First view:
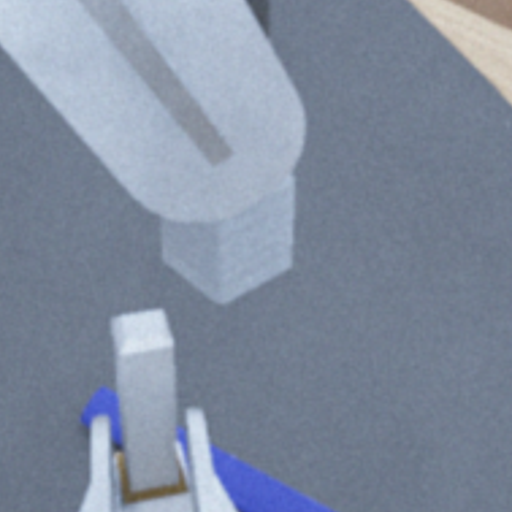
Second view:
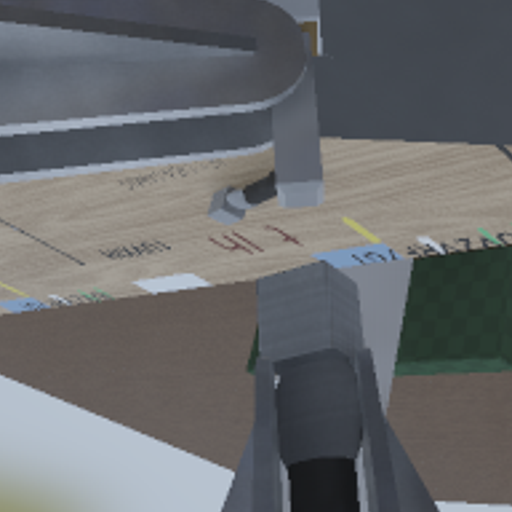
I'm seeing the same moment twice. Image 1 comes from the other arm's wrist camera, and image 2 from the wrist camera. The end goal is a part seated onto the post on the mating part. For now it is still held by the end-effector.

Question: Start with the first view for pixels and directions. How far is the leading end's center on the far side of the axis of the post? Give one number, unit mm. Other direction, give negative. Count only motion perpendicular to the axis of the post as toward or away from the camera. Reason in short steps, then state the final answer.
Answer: The first view: leading end at (226,263), post at (141,325)
The second view: leading end at (307,281), post at (301,200)
Let g be the gap along the axis, d the offset away from the first view's camera, and s the offset to the right in the first view
s ≈ 12.0 mm
In the first view it looks 7.6 mm out along the axis: 0.74 g + 0.67 d - 0.04 s = 7.6
In the second view it looks 0.0 mm across the axis (right is positive): 0.98 d - 0.2 s = 0.0
Solving: g = 8.7 mm, d = 2.4 mm
Final answer: 2.4
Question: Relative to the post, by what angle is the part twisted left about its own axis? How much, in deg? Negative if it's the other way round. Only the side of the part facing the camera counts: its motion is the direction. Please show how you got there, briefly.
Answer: Across its leading end, its midline runs from (189,282) to (261,244)
Matched to the post, that would run from (179,270) to (271,255)
So it's rolled about 26° right
Final answer: -26
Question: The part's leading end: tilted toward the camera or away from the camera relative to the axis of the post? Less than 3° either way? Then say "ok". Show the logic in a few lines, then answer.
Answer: Leading end at (226,263)
10 mm back along its center line: (226,203)
If it were straight, that would be at (226,203)
The difference has a component of 0.0 px away from the camera
At about 4.45 px/mm, that's 0.0 / 4.45 = 0.0 mm
Its back end leans asin(0.0 / 10) = 0° that way
Final answer: ok
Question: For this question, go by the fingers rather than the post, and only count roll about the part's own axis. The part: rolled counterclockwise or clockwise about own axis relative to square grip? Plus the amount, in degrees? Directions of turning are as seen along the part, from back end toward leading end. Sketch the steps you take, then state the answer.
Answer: Across its leading end, its midline runs from (189,282) to (261,244)
Square in the fingers, that would run from (179,270) to (271,255)
So it's rolled about 26° counterclockwise
Final answer: 26° counterclockwise
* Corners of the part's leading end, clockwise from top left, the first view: (159,259), (231,223), (293,266), (220,307)
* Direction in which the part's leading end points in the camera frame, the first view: [0.04, 0.83, 0.56]
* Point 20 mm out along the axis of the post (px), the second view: (310,320)
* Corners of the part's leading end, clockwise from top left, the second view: (253,278), (325,258), (359,283), (291,301)
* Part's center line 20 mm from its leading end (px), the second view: (317,403)
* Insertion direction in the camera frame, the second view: [-0.10, -0.84, 0.53]
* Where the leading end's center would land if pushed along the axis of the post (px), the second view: (303,232)
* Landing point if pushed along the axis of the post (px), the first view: (226,311)
